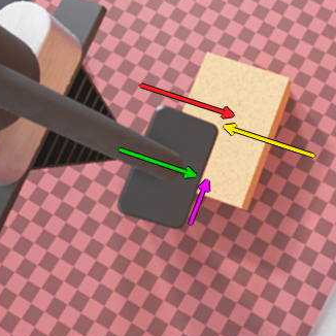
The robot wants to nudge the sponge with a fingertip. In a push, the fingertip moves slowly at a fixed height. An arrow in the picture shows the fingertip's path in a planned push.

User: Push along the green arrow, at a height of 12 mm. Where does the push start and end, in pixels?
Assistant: From (120, 149) to (194, 174)

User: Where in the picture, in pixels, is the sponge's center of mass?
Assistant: (227, 131)

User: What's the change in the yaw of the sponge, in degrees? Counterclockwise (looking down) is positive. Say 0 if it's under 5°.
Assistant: 22
